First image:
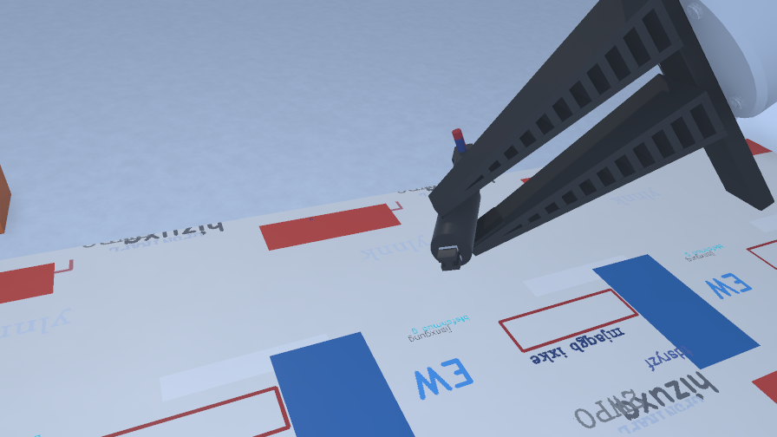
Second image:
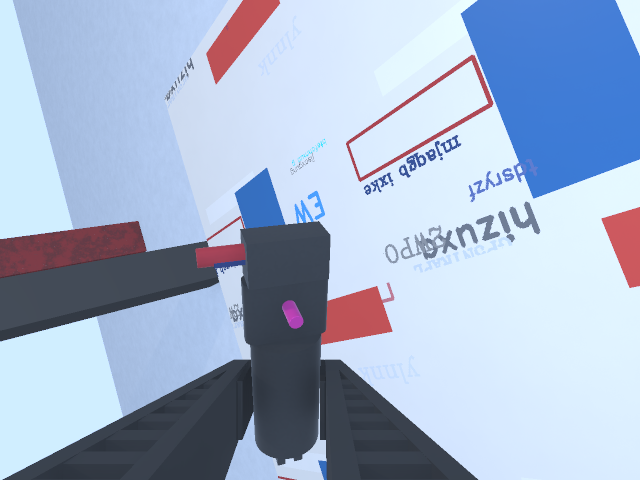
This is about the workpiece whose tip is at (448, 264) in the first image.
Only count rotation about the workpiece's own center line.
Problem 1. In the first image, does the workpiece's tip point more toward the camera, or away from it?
toward
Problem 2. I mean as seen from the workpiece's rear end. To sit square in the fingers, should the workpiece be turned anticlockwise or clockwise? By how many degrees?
clockwise, 18°
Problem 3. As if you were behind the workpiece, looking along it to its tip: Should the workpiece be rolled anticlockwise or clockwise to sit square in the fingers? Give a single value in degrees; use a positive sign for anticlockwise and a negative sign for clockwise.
-18
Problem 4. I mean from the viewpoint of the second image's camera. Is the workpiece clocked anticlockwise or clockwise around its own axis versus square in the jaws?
anticlockwise
